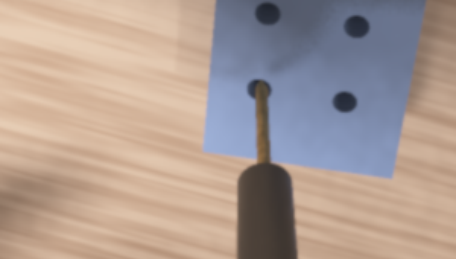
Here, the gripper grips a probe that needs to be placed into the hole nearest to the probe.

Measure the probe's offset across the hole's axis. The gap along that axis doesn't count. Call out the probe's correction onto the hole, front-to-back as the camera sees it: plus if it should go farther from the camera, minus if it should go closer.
+2.9 mm

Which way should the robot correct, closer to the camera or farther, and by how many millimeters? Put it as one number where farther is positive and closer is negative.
+2.9 mm

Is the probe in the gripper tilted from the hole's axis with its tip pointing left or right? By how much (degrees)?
8.4° left

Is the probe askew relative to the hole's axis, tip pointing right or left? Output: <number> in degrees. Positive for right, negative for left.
-8.4
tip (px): (261, 79)
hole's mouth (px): (259, 89)
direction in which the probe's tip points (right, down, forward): [-0.09, -0.45, 0.89]
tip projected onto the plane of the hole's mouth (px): (262, 73)
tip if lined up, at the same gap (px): (257, 95)
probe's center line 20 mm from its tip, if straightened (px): (241, 159)
